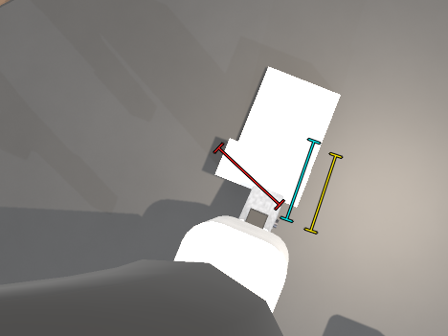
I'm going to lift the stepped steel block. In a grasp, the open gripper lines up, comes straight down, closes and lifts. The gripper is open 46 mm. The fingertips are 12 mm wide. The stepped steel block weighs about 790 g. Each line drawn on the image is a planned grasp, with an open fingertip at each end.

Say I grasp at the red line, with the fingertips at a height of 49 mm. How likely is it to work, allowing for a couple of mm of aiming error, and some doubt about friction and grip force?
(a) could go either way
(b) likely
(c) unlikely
c
